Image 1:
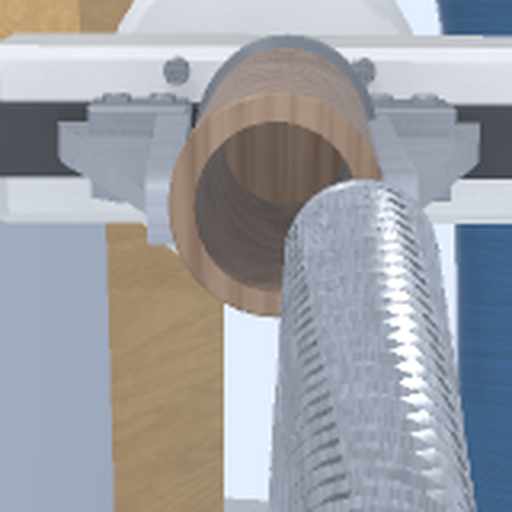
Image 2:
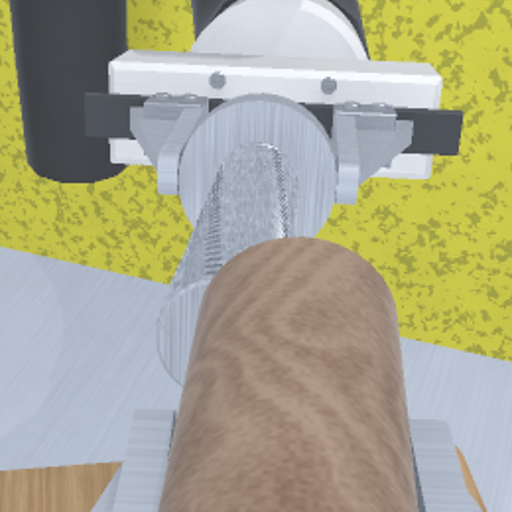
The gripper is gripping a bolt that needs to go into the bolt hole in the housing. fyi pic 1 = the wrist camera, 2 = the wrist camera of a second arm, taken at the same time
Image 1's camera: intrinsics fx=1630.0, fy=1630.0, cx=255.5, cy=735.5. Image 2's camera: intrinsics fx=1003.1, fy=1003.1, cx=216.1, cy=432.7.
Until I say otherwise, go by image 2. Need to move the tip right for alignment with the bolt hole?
yes
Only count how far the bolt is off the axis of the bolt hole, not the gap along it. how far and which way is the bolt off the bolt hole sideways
10.7 mm left
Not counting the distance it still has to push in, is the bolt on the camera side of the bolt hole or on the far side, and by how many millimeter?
On the far side, 5.5 mm.
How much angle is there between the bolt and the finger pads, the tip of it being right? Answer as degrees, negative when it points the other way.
0
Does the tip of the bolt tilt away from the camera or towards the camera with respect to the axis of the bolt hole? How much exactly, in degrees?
towards, 11°
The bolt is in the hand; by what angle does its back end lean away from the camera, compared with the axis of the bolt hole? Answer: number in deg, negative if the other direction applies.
+11
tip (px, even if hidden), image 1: (360, 252)
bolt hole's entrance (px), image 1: (276, 208)
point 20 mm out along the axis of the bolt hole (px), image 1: (272, 236)
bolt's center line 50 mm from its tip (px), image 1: (367, 430)
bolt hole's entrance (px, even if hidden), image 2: (297, 326)
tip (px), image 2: (220, 342)
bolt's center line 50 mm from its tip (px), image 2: (242, 247)
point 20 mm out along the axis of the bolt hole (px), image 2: (300, 260)
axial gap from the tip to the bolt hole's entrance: 0.22 cm
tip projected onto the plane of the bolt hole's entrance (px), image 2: (218, 350)
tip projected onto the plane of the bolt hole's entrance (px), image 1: (360, 249)
